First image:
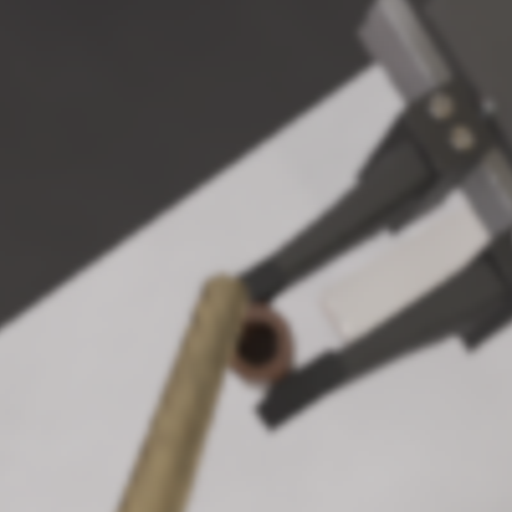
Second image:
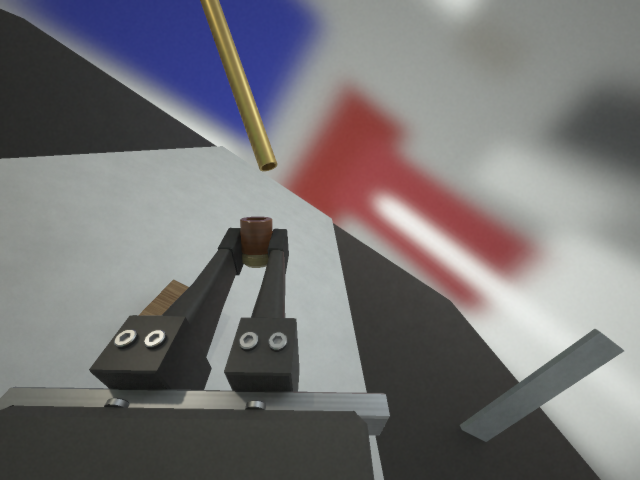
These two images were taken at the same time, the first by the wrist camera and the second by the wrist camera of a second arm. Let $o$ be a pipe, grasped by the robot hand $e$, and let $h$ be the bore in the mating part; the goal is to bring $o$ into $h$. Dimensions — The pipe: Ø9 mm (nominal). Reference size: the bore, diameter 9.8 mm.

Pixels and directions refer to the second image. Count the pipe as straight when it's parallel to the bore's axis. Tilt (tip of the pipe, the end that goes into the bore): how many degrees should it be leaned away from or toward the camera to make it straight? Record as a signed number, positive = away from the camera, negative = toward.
23.2°
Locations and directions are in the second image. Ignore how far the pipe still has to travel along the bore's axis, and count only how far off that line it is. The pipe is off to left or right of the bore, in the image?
Right
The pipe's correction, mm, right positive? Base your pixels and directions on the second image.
-6.8 mm
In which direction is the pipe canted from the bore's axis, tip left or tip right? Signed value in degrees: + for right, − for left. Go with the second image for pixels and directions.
16.4
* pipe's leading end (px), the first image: [224, 296]
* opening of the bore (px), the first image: [256, 343]
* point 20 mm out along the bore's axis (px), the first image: [250, 330]
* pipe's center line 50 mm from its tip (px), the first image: [187, 406]
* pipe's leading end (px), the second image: [268, 166]
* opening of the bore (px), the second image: [256, 218]
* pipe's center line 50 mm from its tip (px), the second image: [235, 74]
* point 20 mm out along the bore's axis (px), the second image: [254, 177]
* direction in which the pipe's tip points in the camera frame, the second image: [0.34, 0.94, -0.07]
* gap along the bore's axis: 25.3 mm
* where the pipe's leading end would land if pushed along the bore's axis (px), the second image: [270, 218]
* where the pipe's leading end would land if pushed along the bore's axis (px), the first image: [235, 316]
